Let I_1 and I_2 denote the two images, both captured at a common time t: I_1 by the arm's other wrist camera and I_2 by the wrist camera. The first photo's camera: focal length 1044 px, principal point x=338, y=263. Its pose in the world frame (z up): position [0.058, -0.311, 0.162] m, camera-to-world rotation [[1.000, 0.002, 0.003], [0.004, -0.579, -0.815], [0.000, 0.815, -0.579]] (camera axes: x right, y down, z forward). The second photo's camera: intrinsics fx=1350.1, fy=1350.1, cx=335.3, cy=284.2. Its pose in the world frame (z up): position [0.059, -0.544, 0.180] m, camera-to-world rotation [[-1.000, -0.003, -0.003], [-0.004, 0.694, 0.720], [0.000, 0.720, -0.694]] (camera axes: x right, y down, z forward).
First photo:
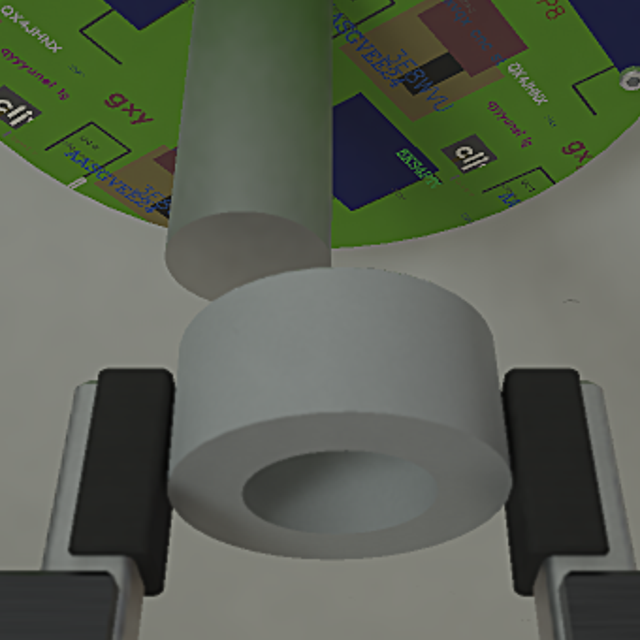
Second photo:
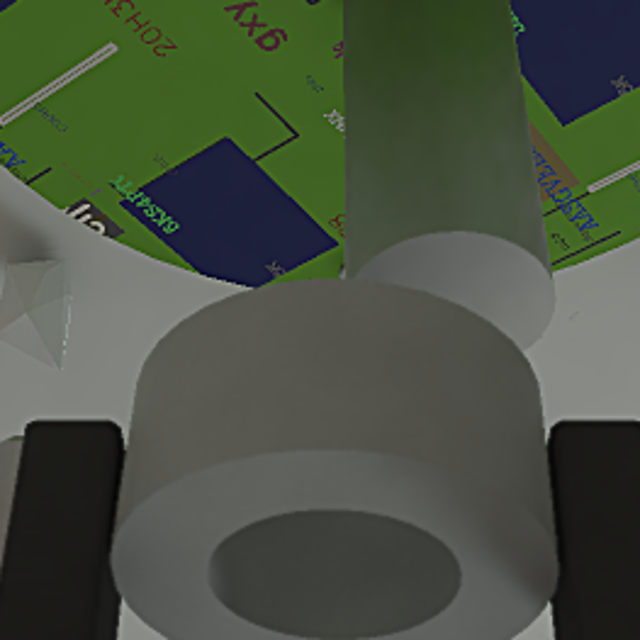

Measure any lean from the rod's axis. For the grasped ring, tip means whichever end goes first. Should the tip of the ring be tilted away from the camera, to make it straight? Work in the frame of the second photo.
Yes

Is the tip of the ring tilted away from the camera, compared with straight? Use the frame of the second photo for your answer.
No

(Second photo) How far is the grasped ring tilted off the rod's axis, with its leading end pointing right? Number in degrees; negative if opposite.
+1

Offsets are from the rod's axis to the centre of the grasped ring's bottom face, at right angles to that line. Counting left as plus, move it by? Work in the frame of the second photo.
-12.6 mm

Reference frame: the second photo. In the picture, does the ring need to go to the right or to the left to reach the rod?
It needs to go to the right.

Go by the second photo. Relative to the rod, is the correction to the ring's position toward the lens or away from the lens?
Away from the lens

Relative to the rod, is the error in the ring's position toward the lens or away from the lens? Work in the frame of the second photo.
Toward the lens

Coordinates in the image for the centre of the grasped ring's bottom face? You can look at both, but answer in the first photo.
x=337, y=359

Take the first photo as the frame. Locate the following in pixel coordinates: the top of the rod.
x=248, y=262

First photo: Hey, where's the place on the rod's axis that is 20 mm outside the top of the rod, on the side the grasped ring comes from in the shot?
x=240, y=386

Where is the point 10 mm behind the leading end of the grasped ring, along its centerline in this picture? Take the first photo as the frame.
x=338, y=425

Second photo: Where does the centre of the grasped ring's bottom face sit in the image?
x=338, y=412

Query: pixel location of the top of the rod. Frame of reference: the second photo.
x=450, y=307

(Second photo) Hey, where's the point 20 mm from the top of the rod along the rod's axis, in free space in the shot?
x=461, y=450

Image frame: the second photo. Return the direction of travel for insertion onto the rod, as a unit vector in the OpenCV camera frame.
[0.00, -0.72, 0.69]

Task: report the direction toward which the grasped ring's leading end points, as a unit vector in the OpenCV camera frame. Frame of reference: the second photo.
[0.02, -0.74, 0.67]

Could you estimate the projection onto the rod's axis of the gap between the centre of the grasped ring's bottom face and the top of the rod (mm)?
15.6

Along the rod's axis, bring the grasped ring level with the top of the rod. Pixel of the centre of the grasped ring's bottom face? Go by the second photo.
x=337, y=304

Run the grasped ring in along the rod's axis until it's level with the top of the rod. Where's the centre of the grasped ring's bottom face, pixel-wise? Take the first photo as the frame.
x=337, y=265
